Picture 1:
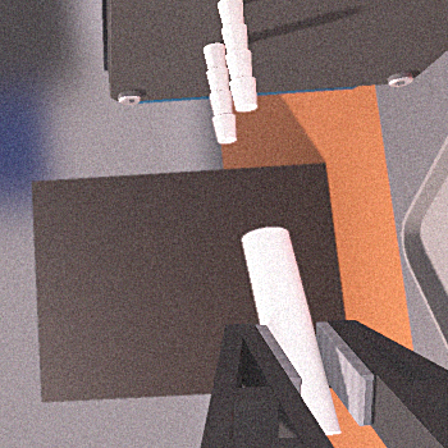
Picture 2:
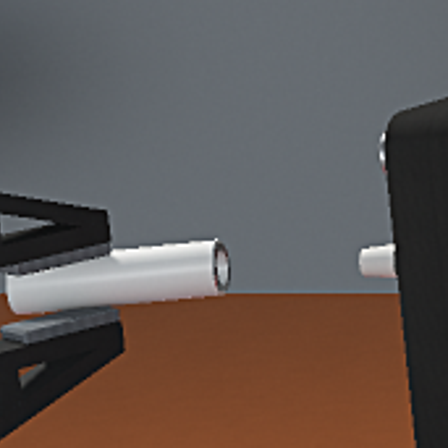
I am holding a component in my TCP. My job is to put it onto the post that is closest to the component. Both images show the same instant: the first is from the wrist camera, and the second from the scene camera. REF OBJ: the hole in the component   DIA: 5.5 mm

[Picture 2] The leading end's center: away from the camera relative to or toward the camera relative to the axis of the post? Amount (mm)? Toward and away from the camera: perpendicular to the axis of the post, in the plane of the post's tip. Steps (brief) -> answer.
Picture 2: leading end at [222, 267], post at [365, 262]
Picture 1: leading end at [264, 234], post at [246, 107]
Let g be the gap along the axis, d the offset away from picture 2's camera, and s the offset downward in picture 2
s ≈ -0.1 mm
In picture 2 it looks 21.6 mm out along the axis: 0.9 g - 0.43 d = 21.6
In picture 1 it looks 23.8 mm out along the axis: 0.94 g + 0.34 d + 0.03 s = 23.8
Solving: g = 24.8 mm, d = 1.6 mm
Answer: away, 1.6 mm
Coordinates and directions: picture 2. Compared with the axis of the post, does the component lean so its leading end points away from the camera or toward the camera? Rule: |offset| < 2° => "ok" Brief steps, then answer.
Leading end at [222, 267]
30 mm back along its center line: [35, 286]
If it were straight, that would be at [53, 274]
The difference has a component of 21.7 px toward the camera
At about 3.6 px/mm, that's 21.7 / 3.6 = 6.0 mm
Its tail end leans asin(6.0 / 30) = 12° that way, so its leading end points away from the camera
Answer: away
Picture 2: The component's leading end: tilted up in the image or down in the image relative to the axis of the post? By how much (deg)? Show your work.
Leading end at [222, 267]
30 mm back along its center line: [35, 286]
If it were straight, that would be at [53, 274]
The difference has a component of 11.2 px down in the image
At about 6.47 px/mm, that's 11.2 / 6.47 = 1.7 mm
Its tail end leans asin(1.7 / 30) = 3° that way, so its leading end points up in the image
Answer: up, 3°
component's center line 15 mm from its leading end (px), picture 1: [284, 317]
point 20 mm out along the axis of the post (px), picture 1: [262, 208]
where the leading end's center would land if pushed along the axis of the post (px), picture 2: [369, 261]
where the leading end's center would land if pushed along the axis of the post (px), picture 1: [245, 110]
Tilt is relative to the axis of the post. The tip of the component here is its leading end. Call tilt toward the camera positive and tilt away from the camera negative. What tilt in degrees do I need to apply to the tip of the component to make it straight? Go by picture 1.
+11°
